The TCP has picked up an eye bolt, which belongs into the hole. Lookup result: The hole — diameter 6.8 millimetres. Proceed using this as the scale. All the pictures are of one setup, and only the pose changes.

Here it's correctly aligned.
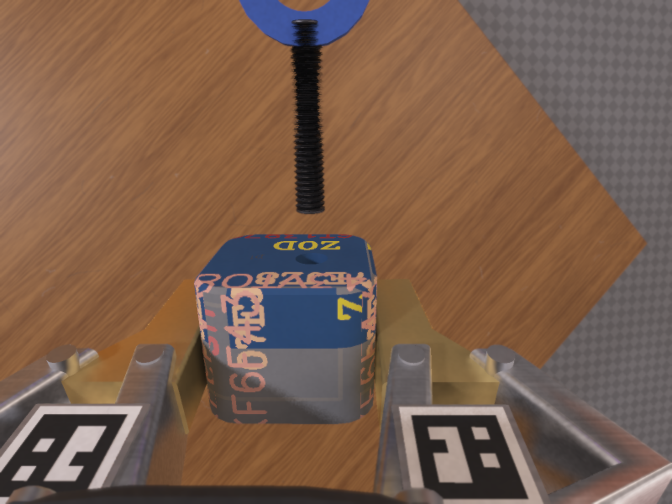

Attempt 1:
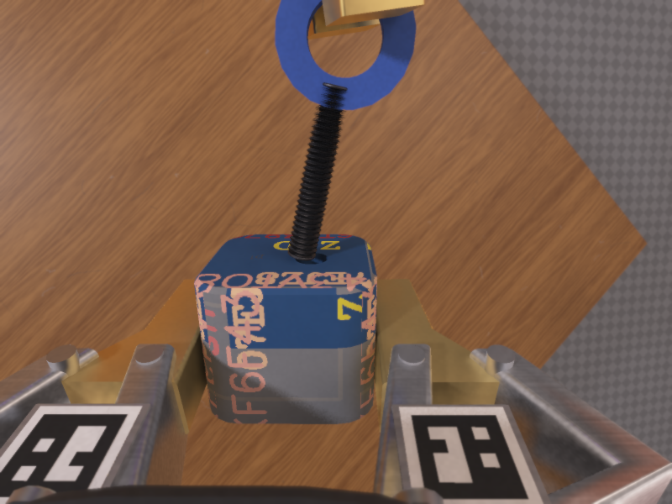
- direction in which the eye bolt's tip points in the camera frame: [-0.21, 0.91, 0.34]

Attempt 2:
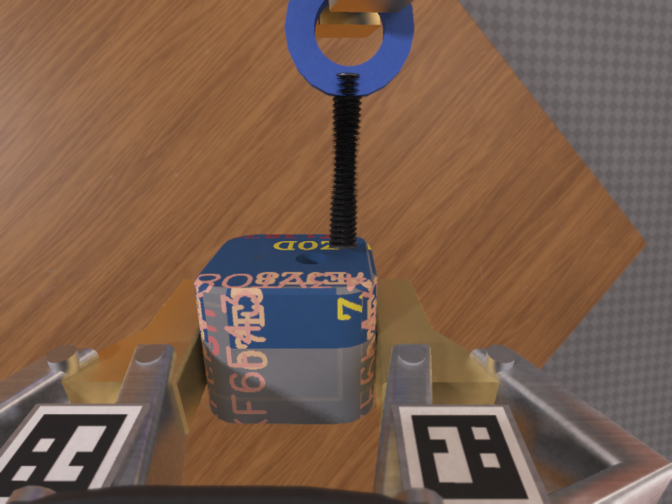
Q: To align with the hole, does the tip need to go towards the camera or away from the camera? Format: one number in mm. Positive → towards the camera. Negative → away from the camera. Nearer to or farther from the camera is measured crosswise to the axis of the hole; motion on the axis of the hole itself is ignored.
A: 1.0
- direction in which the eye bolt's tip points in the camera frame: [-0.03, 0.98, 0.20]

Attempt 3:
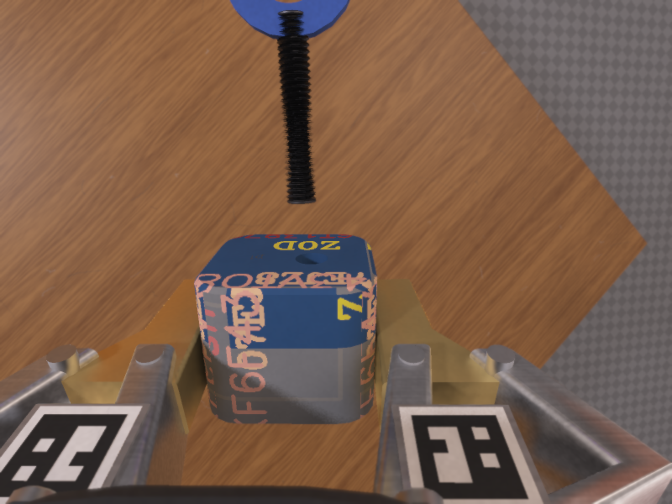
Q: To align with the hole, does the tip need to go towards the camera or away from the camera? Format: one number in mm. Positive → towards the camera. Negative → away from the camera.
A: -0.1
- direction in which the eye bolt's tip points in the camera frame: [0.03, 0.97, 0.25]

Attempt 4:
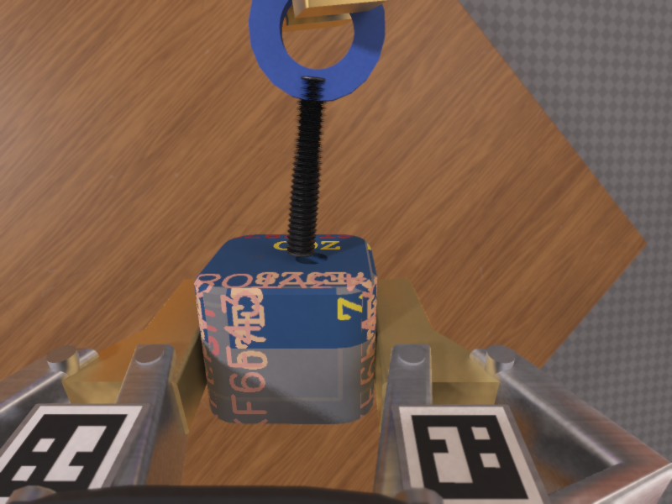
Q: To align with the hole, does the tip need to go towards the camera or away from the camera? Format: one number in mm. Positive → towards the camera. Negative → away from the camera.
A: -0.5
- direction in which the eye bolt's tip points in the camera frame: [-0.10, 0.96, 0.27]

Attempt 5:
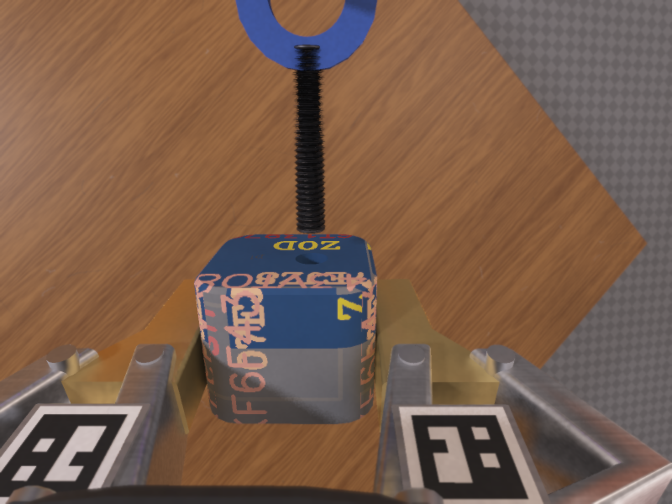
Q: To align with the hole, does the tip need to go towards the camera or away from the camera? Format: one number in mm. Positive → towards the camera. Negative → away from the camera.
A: -0.2
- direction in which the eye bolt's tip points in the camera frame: [0.00, 0.94, 0.34]

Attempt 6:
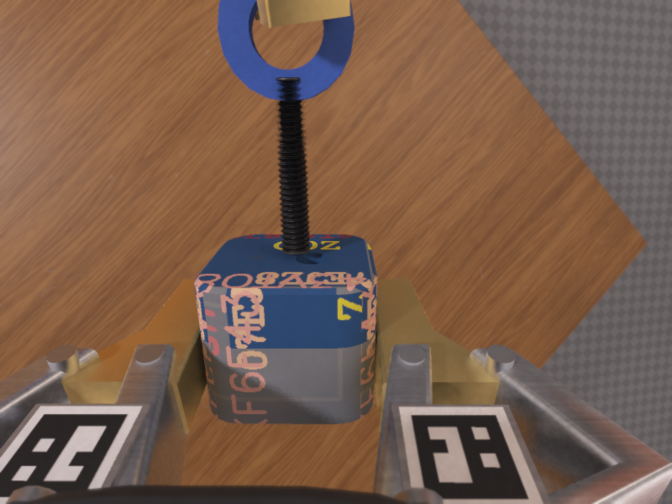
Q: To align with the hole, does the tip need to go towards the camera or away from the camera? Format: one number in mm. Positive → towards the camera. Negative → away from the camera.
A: 1.4
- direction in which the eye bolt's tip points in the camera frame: [0.01, 0.95, 0.31]
